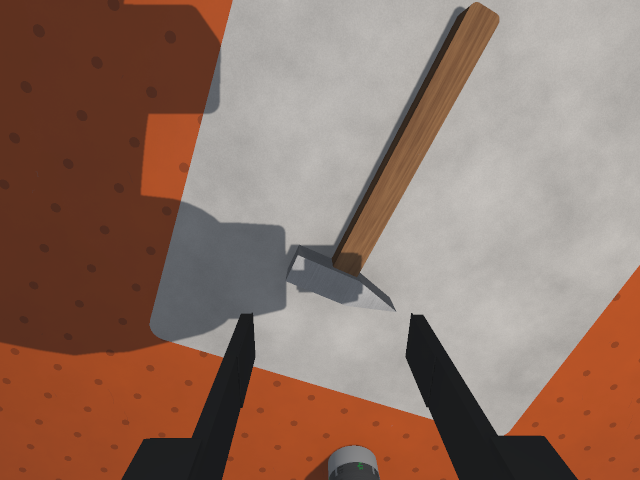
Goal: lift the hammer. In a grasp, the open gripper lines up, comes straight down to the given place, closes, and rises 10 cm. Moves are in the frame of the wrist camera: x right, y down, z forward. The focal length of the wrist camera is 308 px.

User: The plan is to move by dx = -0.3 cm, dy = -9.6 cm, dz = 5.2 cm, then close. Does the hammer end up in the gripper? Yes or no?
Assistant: No

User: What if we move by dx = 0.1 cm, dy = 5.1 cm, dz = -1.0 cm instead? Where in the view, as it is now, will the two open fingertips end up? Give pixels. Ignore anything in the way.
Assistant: (252, 464) and (417, 462)
